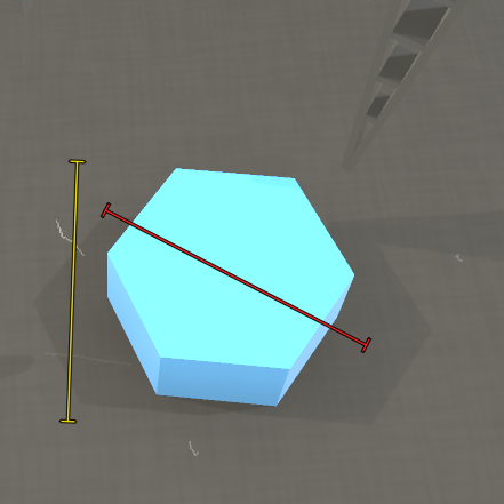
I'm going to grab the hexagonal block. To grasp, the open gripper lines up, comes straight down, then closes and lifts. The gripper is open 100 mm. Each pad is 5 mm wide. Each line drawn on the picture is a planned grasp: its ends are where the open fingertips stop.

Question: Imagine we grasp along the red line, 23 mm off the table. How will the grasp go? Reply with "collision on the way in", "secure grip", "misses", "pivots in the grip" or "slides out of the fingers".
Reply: secure grip
